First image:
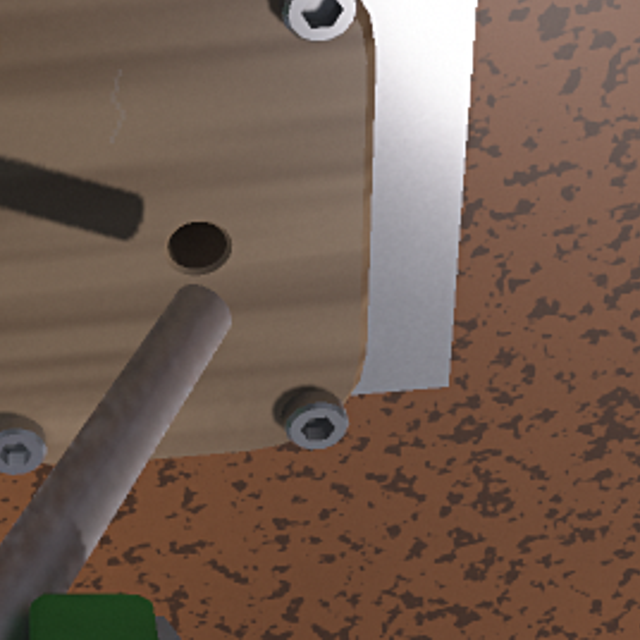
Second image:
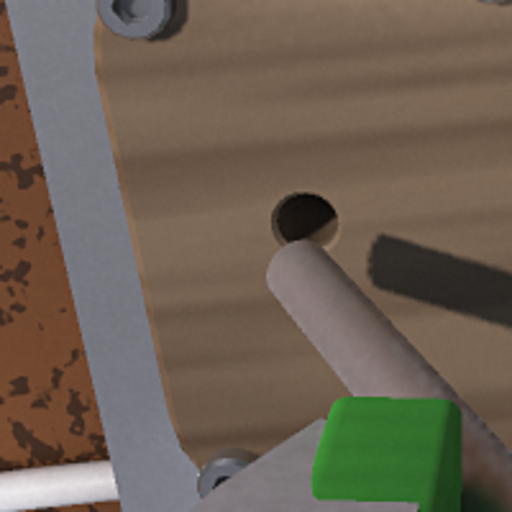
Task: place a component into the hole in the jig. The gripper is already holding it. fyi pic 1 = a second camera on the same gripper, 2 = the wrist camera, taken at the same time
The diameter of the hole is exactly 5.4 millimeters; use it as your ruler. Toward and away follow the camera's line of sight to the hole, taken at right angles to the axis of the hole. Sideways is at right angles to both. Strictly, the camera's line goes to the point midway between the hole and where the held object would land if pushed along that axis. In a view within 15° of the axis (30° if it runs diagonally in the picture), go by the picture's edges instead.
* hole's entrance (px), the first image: (197, 248)
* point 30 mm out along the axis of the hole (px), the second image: (201, 442)
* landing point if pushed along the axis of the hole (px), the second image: (318, 224)
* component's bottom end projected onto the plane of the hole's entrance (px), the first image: (186, 248)

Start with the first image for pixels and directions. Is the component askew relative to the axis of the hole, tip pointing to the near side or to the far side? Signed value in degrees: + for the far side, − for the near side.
10

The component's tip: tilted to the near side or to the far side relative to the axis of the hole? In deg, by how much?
far side, 10°
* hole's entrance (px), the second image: (306, 224)
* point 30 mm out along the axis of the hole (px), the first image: (278, 545)
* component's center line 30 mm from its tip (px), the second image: (473, 475)
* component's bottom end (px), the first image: (202, 310)
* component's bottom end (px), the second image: (297, 269)
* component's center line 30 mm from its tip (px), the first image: (19, 588)

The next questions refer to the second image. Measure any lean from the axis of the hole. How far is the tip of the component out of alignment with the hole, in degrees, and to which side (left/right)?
30 degrees, left

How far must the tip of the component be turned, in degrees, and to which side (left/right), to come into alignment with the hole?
30 degrees, right
